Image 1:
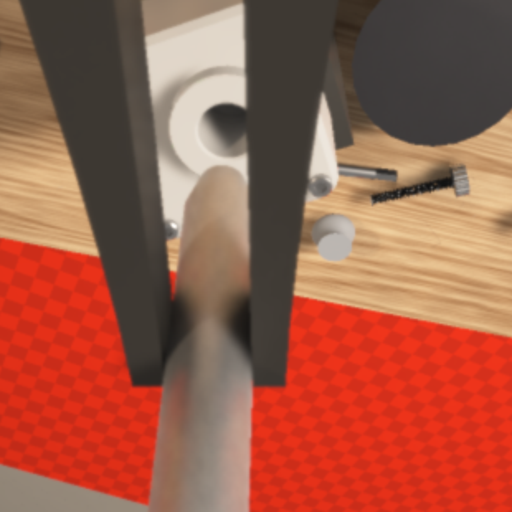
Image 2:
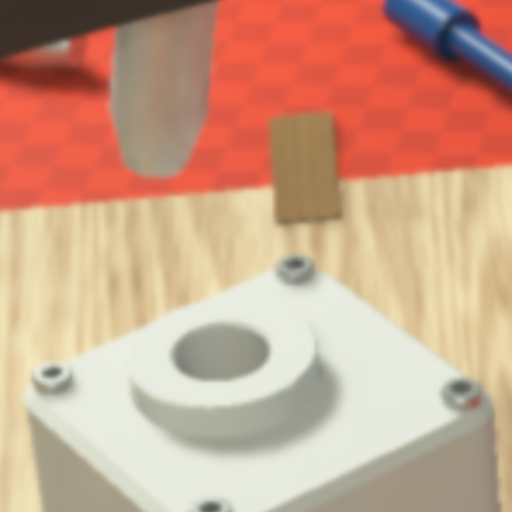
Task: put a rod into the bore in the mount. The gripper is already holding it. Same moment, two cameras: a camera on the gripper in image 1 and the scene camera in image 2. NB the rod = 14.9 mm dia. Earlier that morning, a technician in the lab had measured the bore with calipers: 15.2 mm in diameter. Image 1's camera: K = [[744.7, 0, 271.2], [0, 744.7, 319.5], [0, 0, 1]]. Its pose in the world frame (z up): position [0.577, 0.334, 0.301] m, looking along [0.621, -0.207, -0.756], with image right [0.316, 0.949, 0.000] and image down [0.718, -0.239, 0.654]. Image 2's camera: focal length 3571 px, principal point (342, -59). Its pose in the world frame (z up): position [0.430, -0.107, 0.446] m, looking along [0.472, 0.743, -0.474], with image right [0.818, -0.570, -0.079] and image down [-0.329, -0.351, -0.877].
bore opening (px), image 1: (227, 132)
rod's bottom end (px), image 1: (222, 182)
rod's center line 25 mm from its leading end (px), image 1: (216, 269)
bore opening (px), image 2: (222, 351)
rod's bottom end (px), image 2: (154, 161)
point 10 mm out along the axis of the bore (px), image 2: (216, 298)
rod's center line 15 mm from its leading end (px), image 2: (161, 75)
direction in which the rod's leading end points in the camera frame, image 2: [-0.09, 0.90, 0.44]
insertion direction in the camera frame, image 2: [0.08, 0.88, 0.47]
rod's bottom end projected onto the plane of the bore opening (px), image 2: (178, 357)
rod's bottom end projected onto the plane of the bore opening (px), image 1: (229, 107)
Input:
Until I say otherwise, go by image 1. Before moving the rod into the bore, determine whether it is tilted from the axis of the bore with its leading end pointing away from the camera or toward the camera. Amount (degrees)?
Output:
10° toward
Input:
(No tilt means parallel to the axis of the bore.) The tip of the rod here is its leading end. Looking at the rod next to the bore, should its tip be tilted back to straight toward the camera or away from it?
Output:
Its tip should be tilted back away from the camera.
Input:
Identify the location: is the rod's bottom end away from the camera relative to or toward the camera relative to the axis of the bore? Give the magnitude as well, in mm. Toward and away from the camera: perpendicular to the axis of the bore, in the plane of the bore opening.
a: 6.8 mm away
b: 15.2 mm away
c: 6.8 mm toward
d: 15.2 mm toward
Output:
c
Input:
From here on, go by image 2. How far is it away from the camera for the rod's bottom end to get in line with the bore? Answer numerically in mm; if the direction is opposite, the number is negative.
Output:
0.4
